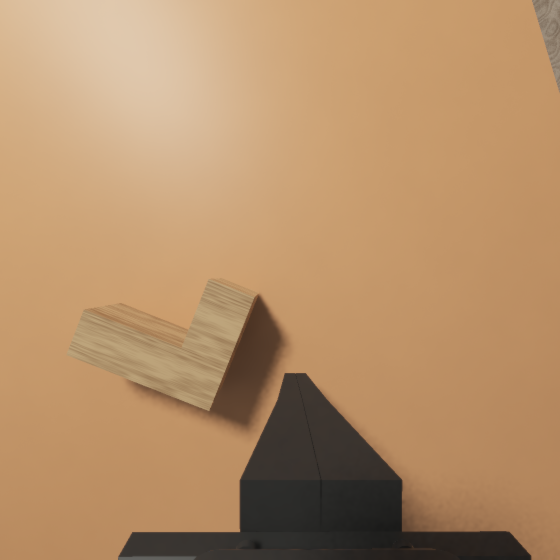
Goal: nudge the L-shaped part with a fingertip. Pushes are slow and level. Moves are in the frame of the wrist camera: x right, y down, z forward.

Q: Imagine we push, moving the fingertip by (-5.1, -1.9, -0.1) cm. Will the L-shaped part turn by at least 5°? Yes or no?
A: No
